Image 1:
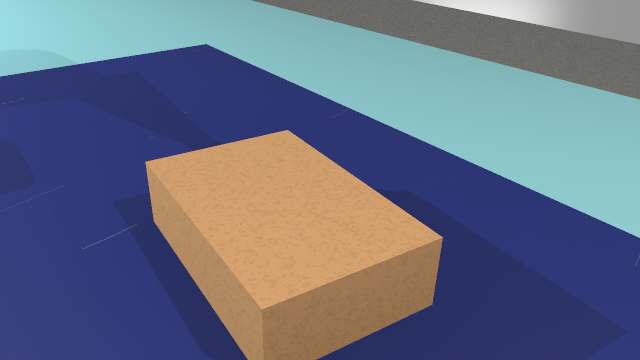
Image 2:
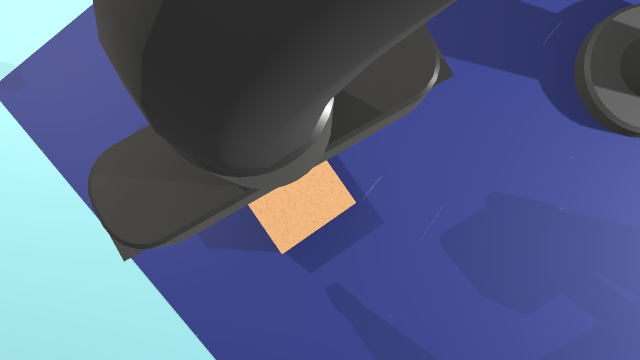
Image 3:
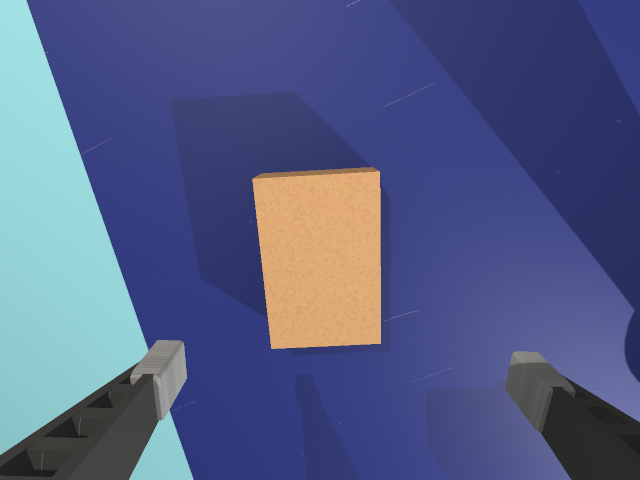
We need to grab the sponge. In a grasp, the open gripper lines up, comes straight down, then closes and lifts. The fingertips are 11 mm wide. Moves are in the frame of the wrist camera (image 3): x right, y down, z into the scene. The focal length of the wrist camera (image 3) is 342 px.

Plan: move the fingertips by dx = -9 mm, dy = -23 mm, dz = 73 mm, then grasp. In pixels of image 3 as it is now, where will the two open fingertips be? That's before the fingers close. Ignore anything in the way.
[224, 264] and [410, 270]

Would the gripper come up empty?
No.
